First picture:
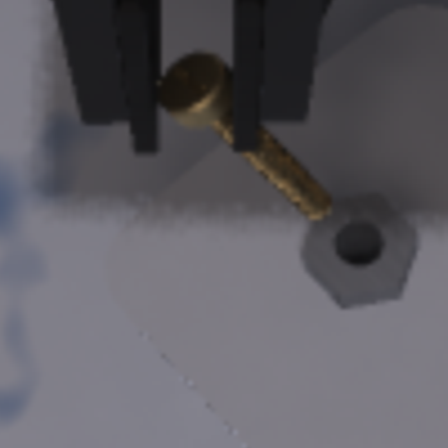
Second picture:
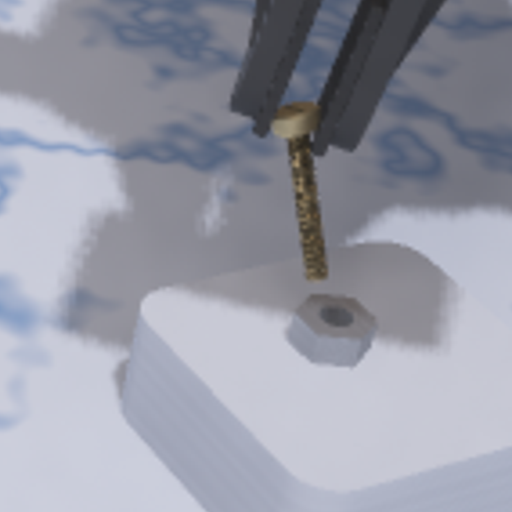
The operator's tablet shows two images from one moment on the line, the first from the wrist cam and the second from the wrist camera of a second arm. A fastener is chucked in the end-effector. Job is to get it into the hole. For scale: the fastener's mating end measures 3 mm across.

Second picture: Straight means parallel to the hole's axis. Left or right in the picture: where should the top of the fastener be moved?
Right
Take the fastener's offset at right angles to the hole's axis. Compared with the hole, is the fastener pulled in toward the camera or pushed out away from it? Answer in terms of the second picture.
Pushed out
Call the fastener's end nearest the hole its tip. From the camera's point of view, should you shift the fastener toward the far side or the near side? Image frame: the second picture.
The near side
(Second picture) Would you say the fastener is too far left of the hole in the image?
Yes
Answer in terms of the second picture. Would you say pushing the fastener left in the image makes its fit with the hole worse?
Yes
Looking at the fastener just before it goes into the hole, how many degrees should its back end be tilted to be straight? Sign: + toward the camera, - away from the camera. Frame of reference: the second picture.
+6.9°
